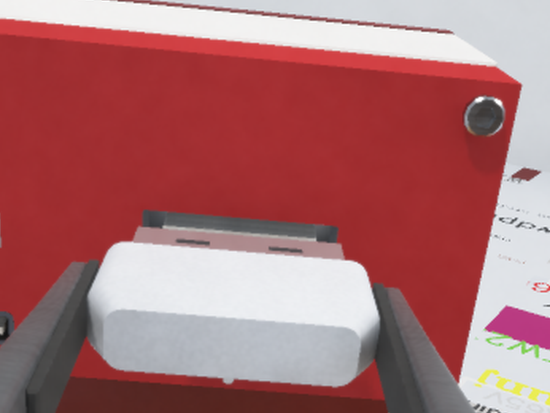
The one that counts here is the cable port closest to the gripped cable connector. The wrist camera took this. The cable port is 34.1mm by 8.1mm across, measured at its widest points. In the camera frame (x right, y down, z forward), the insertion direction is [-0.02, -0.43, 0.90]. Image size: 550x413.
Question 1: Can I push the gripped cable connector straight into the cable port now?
Yes. It's lined up and straight, so slide it straight in.

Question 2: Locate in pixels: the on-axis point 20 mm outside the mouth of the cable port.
(236, 284)

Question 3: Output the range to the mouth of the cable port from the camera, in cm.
15.4 cm

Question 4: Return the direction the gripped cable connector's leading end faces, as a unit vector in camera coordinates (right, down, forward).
[-0.02, -0.43, 0.90]

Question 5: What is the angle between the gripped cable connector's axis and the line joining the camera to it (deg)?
21°

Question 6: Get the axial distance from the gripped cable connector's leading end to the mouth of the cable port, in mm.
8.0 mm

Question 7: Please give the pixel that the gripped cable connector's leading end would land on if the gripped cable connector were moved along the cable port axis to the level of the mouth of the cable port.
(239, 240)

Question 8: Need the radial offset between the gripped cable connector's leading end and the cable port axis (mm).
0.0 mm
